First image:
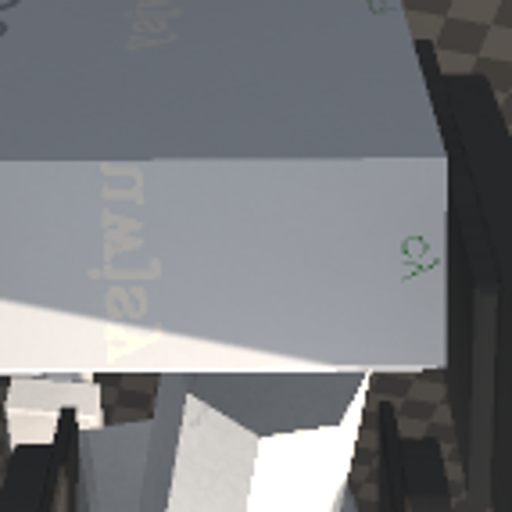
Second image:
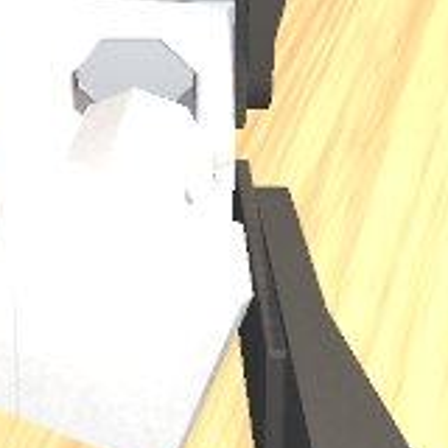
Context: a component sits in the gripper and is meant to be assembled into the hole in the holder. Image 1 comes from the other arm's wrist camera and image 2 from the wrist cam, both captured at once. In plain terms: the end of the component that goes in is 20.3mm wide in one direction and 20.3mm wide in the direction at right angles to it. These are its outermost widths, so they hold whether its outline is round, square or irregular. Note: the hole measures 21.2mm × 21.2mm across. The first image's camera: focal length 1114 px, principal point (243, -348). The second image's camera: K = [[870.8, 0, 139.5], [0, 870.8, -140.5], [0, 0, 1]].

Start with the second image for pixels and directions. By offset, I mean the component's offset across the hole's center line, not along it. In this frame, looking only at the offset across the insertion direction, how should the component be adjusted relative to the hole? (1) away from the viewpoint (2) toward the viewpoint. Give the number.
2
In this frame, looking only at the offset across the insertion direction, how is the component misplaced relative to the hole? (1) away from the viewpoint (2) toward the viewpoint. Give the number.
1
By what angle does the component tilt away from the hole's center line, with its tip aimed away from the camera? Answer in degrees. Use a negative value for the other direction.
-6.9
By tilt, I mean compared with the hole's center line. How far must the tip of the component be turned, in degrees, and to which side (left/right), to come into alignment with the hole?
9.2 degrees, left
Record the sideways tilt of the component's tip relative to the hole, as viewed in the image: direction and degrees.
Right, 9.2°
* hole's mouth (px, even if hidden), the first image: (251, 267)
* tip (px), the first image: (269, 344)
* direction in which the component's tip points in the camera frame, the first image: [0.15, -0.96, -0.23]
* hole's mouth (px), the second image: (132, 101)
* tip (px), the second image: (141, 149)
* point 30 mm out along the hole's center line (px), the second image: (126, 208)
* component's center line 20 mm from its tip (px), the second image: (114, 242)
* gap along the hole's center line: 10.8 mm
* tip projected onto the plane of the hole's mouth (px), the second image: (142, 115)
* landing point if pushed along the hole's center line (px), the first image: (268, 251)
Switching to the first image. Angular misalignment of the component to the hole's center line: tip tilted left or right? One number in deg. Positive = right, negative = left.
9.5
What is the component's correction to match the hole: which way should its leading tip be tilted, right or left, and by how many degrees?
Left, 9.5 degrees
